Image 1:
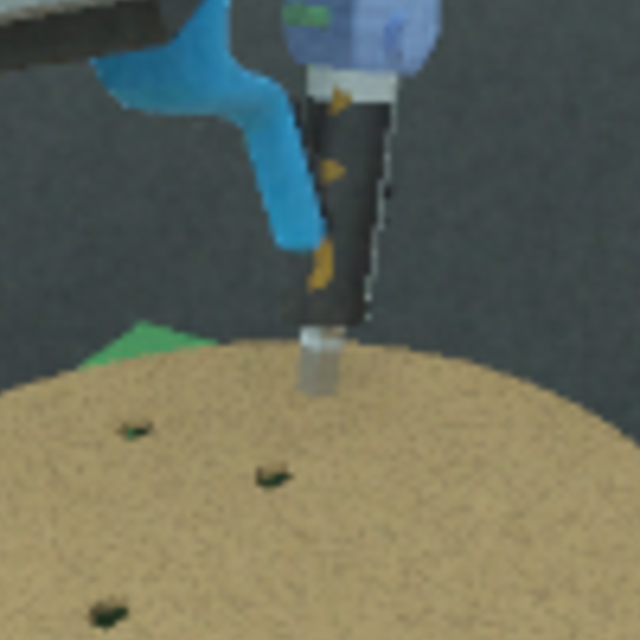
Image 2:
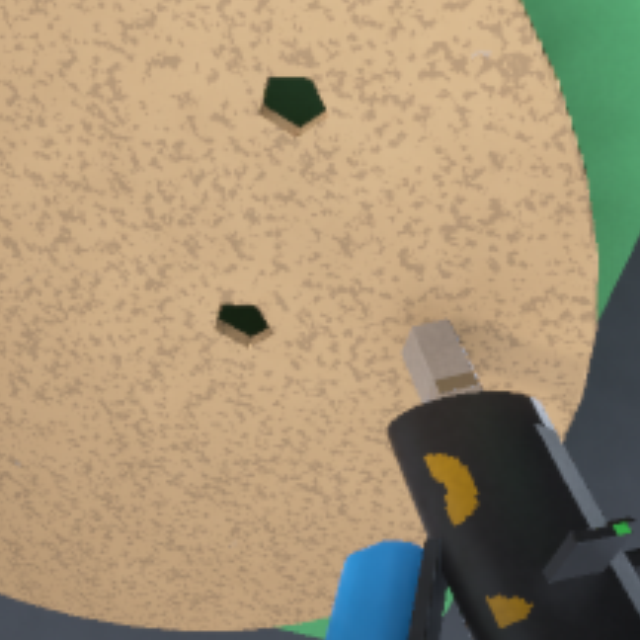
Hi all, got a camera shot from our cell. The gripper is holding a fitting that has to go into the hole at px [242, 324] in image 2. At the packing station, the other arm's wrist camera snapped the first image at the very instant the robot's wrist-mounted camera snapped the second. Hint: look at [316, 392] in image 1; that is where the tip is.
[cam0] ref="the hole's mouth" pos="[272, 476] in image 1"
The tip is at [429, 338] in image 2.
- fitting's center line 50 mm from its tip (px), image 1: [361, 16]
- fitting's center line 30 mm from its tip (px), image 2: [553, 600]
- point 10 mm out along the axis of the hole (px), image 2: [220, 394]
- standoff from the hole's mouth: 1.3 mm
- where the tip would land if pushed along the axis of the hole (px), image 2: [430, 329]
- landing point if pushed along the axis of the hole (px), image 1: [317, 400]

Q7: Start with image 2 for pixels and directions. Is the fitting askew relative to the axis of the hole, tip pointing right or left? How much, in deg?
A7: left, 23°

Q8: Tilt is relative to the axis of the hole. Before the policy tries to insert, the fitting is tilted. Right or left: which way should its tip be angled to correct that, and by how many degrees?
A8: Right, 23 degrees

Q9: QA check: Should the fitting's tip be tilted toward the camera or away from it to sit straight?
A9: The tip should be tilted 2° away from the camera.
